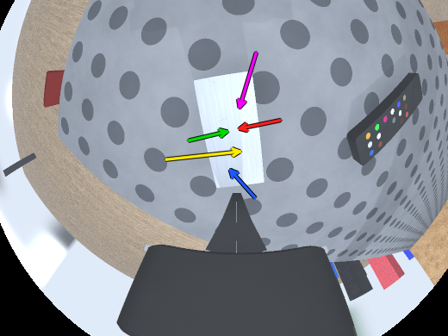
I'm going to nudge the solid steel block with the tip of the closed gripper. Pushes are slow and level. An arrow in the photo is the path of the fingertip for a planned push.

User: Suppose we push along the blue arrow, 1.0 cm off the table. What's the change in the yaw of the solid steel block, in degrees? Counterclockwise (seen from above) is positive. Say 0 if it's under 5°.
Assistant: -11
